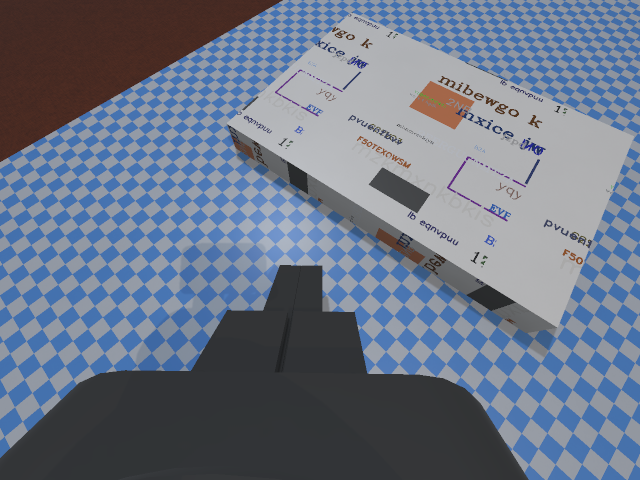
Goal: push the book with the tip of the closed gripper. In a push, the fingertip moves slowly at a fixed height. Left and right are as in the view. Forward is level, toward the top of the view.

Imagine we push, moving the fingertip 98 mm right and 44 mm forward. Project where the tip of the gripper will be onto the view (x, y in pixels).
(469, 207)

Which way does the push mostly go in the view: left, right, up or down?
right

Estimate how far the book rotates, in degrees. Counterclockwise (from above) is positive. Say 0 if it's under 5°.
23
